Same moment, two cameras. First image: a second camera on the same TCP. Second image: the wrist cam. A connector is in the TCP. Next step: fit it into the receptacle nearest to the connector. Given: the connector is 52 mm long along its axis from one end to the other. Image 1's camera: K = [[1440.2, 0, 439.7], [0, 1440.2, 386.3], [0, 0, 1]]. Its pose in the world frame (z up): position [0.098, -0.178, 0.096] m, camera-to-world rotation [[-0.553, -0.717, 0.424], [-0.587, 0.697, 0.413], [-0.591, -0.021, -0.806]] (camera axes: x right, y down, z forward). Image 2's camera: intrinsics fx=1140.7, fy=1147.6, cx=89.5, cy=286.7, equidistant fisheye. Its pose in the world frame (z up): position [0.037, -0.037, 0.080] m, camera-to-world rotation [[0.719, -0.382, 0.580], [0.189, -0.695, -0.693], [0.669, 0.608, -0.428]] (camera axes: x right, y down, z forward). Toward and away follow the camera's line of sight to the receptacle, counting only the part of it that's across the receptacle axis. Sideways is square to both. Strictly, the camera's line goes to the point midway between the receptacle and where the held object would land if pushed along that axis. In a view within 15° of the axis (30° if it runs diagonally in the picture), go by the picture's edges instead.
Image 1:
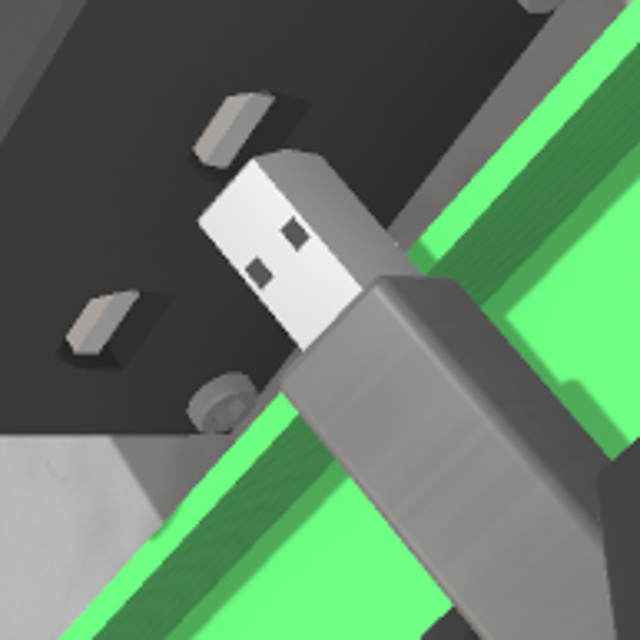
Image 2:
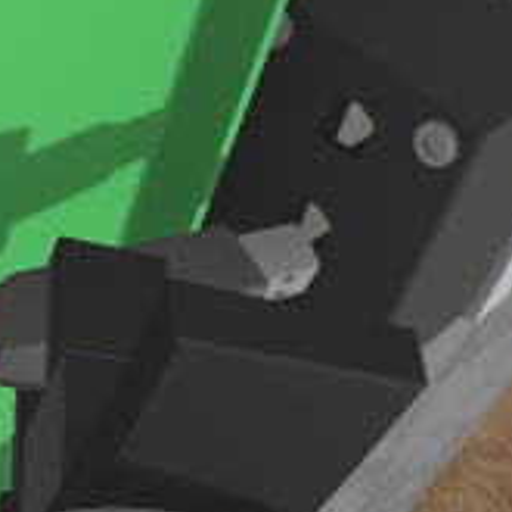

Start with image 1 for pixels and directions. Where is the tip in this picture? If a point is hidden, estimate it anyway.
(252, 191)
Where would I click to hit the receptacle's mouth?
(244, 138)
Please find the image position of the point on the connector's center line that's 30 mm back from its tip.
(548, 545)
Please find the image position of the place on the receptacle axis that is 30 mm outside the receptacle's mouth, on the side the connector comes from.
(489, 456)
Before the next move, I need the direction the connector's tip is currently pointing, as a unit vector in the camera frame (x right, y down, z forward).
[-0.63, -0.75, 0.22]
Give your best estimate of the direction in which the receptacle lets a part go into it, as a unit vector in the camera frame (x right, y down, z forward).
[-0.55, -0.72, 0.42]
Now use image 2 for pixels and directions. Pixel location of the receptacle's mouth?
(305, 225)
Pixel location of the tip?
(298, 259)
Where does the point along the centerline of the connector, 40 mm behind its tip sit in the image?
(64, 321)
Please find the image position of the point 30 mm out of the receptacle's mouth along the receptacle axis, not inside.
(169, 304)
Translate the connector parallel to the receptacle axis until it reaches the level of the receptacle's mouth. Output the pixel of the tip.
(325, 242)
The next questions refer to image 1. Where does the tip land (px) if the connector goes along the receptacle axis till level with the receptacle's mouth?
(203, 126)
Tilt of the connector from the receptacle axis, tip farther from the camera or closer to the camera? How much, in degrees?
Closer, 12°
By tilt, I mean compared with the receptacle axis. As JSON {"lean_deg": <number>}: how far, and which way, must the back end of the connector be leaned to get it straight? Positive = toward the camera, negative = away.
{"lean_deg": 12}
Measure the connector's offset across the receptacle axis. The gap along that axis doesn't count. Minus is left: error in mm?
-2 mm
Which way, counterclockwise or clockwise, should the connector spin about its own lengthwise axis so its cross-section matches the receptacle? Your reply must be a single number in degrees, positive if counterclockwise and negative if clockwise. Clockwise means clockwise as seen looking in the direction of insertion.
6
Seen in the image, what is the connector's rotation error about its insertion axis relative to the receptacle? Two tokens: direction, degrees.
clockwise 6
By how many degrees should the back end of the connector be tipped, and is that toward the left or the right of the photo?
3°, toward the left.
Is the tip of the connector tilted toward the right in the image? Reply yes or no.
no
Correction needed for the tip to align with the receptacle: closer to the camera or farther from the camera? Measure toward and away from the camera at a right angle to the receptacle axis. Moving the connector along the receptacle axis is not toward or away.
Farther
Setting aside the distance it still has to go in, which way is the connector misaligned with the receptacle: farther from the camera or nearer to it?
Nearer
